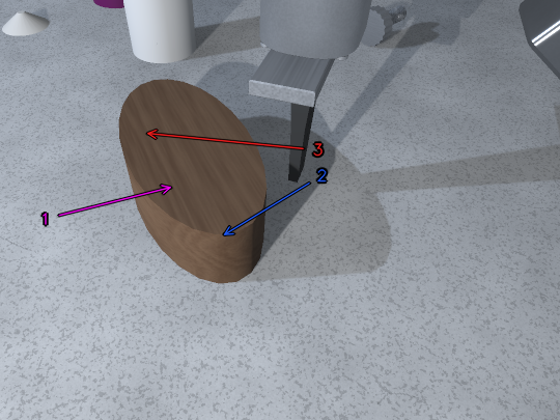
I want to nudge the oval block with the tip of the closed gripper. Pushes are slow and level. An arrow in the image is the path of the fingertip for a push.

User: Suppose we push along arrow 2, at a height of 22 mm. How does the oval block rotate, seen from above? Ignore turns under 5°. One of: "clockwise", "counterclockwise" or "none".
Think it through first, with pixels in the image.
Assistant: The push goes from (309, 182) to (224, 234).
In the image, it goes mostly left.
The center of mass is at (190, 169). Projected to the push's height, it's at (189, 163).
The push's line passes below the center of mass.
Pushing left, below the center of mass, turns it clockwise.
Answer: clockwise
